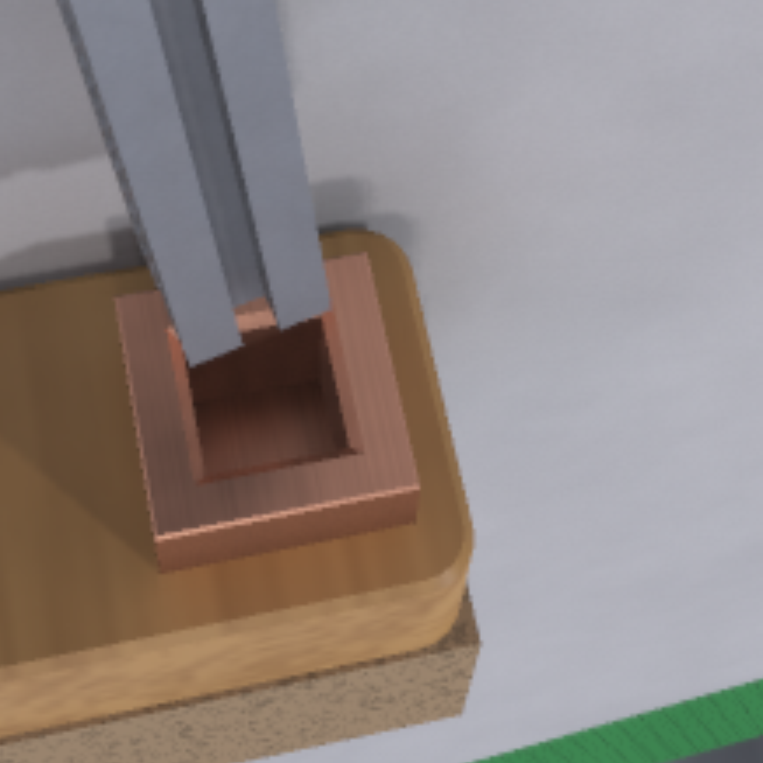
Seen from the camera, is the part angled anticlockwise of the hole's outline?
Yes

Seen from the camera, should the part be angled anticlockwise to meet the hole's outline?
No

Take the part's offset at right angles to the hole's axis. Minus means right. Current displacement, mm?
3 mm

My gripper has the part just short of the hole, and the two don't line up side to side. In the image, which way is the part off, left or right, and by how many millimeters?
Left, 3 mm

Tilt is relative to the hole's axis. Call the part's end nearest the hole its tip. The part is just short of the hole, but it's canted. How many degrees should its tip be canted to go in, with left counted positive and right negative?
+5°

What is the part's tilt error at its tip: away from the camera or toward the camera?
The tip is off by 2° toward the camera.

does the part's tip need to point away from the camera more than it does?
yes

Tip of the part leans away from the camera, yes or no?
No

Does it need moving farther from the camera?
No.
